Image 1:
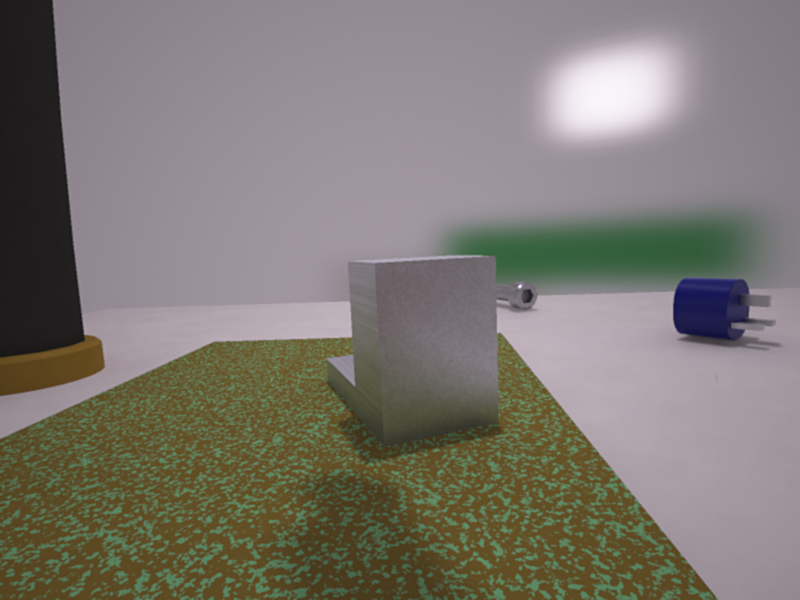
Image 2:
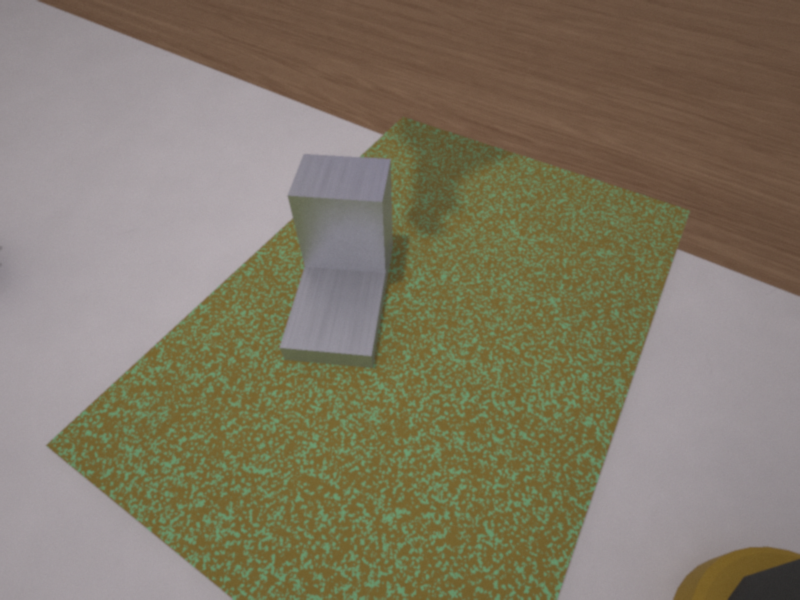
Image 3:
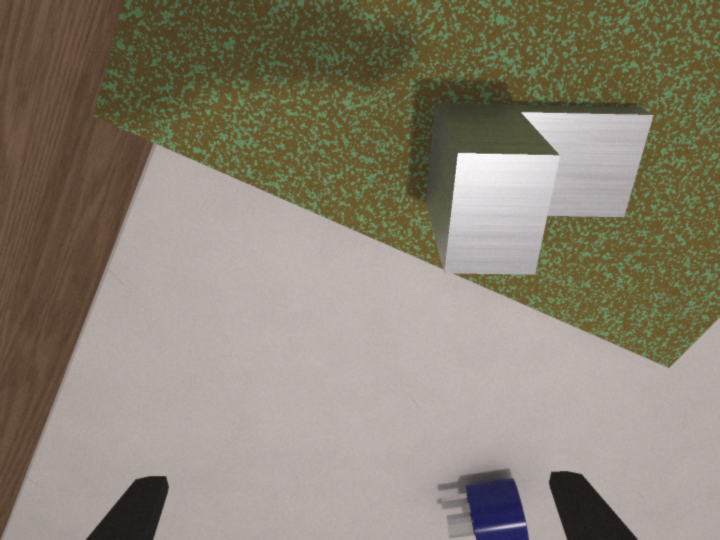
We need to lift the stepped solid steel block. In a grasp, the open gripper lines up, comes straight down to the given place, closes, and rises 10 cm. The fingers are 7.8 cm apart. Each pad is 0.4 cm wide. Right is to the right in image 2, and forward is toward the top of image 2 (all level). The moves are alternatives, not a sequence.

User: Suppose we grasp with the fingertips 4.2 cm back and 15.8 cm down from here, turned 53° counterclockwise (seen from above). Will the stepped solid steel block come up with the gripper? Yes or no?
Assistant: No

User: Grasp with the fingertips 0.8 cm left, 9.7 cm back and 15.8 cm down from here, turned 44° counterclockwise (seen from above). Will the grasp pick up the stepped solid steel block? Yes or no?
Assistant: No

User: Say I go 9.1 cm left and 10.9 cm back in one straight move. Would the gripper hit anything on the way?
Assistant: No.
